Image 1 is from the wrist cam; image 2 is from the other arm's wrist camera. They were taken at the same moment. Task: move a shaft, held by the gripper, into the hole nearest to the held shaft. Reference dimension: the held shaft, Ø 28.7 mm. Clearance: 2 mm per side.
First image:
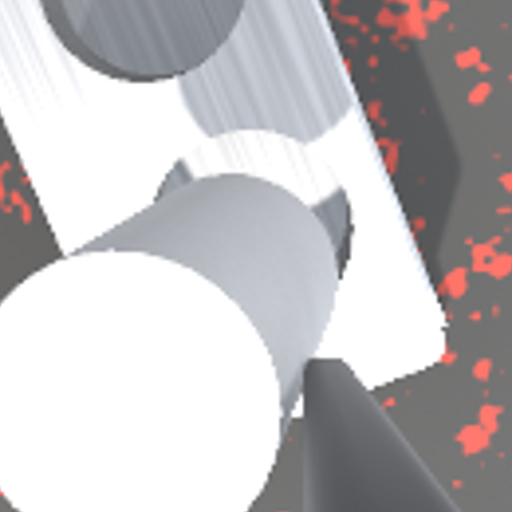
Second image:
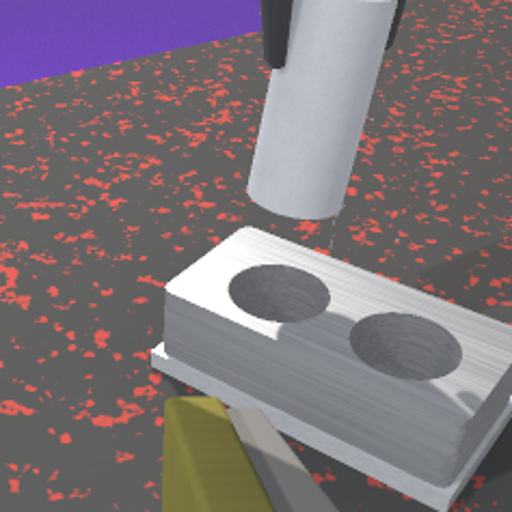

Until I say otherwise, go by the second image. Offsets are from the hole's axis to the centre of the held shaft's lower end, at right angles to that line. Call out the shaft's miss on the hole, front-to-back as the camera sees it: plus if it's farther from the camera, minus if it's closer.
+1.6 mm
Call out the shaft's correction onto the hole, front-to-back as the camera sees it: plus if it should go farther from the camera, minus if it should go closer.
-1.6 mm
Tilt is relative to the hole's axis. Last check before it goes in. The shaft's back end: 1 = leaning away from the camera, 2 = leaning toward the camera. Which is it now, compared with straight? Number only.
1
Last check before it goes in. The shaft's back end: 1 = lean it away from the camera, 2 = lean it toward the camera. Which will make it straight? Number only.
2
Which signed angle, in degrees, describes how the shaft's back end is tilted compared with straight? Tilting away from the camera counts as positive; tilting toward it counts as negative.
+4°
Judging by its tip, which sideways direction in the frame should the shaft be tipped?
Right
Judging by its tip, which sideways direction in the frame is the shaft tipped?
Left
